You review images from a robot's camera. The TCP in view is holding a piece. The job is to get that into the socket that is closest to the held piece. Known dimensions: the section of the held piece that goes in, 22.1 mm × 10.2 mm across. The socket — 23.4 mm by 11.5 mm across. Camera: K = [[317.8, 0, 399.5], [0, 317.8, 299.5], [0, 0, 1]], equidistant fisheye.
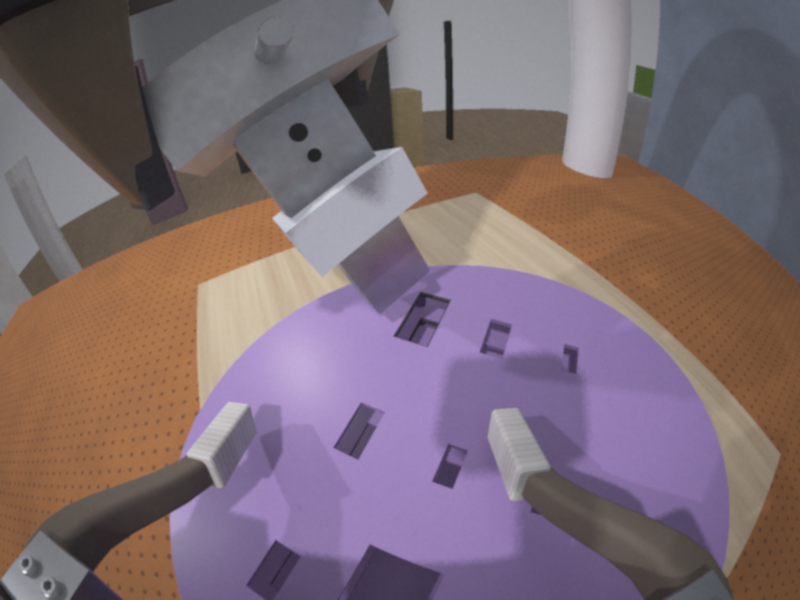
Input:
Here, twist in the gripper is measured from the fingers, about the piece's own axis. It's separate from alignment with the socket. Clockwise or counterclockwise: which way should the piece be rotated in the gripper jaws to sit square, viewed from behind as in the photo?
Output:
Counterclockwise
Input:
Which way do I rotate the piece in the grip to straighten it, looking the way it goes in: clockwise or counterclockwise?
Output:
counterclockwise
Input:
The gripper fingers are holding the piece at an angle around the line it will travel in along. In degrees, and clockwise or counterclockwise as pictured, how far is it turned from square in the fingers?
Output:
33 degrees, clockwise
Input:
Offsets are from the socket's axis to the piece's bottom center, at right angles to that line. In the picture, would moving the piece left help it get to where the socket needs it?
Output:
No
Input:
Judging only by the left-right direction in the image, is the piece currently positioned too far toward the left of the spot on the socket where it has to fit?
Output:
Yes
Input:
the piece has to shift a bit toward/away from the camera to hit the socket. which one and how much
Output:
toward, 1 mm
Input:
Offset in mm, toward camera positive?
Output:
-1 mm
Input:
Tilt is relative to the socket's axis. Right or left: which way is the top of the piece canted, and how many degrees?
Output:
Left, 25 degrees
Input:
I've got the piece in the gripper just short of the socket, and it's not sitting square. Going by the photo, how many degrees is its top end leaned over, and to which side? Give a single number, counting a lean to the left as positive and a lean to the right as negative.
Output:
25°
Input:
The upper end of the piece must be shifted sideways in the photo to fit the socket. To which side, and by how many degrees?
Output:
Right, 25°
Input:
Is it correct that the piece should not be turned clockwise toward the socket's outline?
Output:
Yes
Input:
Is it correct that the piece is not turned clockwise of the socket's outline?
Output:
No
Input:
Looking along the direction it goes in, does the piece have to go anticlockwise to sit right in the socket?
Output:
Yes
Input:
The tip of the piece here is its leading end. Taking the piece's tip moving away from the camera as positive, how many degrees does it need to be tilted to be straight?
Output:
4°
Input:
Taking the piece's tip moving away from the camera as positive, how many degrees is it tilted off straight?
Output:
-4°
